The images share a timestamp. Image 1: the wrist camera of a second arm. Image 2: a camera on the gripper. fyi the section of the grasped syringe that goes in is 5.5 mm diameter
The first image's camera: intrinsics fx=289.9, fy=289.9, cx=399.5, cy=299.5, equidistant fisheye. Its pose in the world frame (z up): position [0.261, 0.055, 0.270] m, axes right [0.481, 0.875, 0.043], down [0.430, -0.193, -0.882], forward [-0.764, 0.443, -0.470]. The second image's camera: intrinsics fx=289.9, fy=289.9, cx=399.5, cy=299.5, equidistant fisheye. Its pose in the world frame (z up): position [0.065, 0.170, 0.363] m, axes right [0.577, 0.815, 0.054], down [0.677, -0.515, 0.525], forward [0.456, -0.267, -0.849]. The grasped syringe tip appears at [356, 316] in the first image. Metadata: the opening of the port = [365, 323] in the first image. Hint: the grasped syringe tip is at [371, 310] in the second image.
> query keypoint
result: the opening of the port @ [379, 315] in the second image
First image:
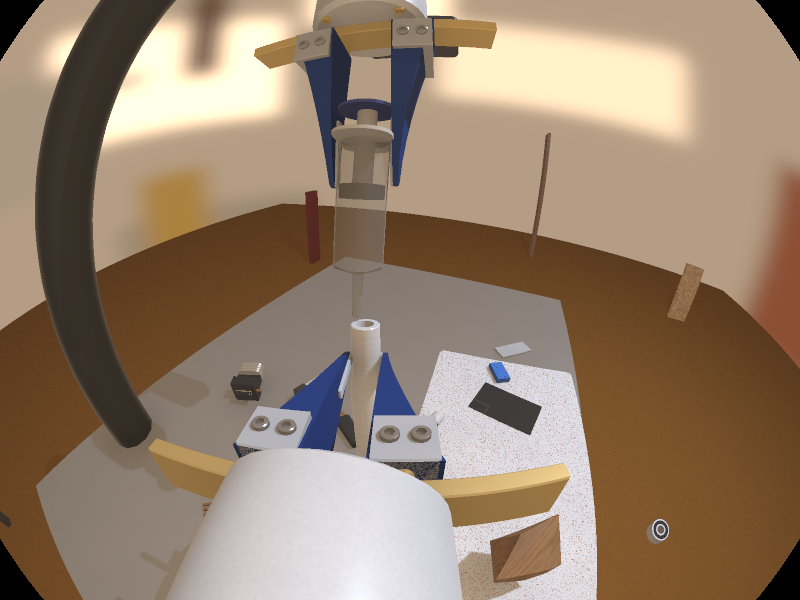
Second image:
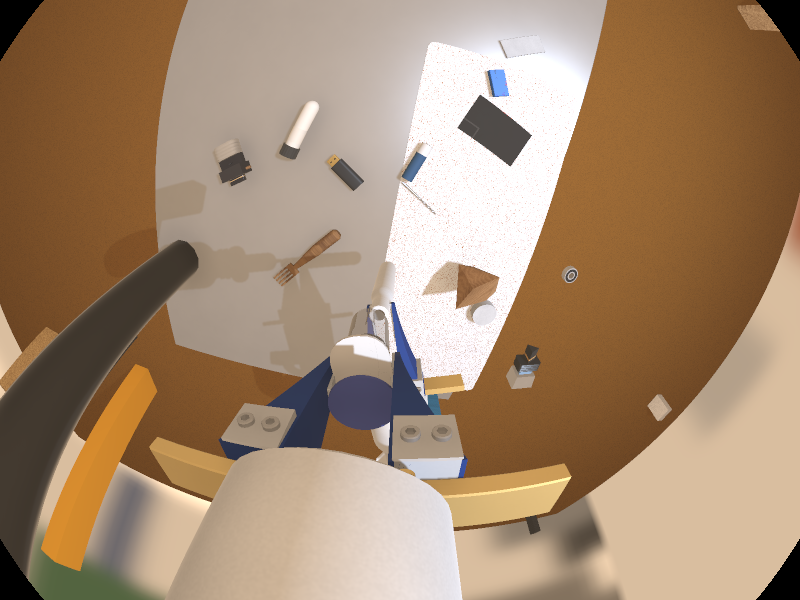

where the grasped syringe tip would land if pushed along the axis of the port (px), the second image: [371, 309]
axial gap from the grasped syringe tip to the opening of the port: 2.0 mm
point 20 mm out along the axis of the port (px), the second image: [376, 327]
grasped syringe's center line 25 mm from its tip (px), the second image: [369, 326]
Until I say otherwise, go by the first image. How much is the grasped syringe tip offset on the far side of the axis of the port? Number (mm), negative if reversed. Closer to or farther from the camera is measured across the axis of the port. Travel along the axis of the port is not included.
5.3
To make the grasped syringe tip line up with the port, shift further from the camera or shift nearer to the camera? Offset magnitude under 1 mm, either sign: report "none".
nearer
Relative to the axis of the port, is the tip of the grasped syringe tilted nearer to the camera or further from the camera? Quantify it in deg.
further, 0.5°
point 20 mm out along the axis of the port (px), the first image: [363, 281]
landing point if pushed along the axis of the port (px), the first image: [356, 320]
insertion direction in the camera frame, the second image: [0.01, -0.35, 0.94]
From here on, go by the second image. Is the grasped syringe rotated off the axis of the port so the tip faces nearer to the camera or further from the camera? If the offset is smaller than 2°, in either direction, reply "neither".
neither
